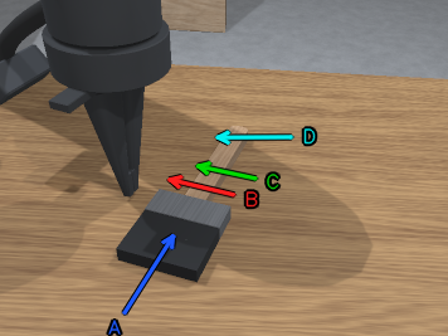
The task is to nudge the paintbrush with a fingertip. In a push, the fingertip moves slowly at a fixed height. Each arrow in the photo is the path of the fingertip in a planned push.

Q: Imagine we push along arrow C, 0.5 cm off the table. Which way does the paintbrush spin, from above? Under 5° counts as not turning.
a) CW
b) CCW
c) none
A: b
